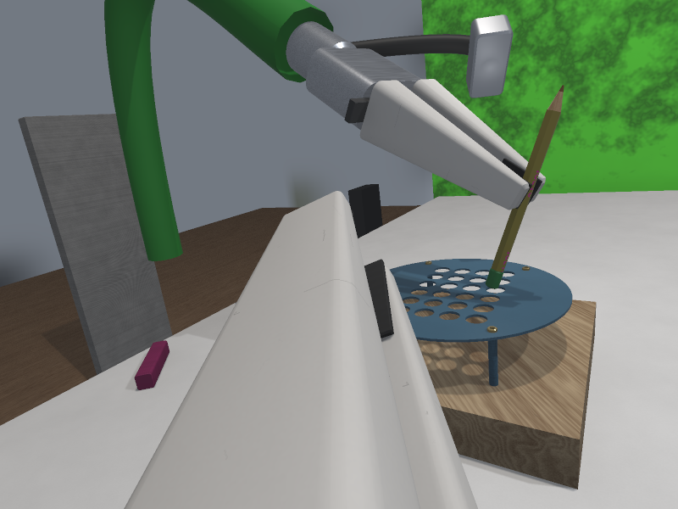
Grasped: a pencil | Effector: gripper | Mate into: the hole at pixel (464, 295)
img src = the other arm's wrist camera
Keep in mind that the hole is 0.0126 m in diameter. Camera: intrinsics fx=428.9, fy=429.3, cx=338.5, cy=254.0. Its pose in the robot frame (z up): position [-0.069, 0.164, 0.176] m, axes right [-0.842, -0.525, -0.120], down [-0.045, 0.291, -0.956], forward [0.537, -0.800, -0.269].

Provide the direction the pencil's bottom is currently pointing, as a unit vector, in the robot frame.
[0.31, 0.10, -0.95]
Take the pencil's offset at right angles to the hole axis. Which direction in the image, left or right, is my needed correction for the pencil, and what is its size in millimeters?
Left, 16.8 mm
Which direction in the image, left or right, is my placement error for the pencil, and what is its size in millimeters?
Right, 16.8 mm
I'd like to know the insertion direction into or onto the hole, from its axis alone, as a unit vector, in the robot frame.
[0.00, 0.00, -1.00]
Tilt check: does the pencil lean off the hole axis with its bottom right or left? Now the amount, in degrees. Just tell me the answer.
19° left
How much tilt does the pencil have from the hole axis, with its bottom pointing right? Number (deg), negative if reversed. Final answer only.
-19
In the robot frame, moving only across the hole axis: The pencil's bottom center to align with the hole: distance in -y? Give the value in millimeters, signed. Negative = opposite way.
-0.6
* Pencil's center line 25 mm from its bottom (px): (504, 251)
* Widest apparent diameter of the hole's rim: 19 px
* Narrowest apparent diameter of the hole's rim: 7 px
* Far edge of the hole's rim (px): (464, 292)
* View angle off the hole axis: 68°
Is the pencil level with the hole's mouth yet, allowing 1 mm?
No
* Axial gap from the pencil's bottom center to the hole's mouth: 7.9 mm
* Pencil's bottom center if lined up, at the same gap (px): (464, 284)
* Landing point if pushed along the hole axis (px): (491, 298)
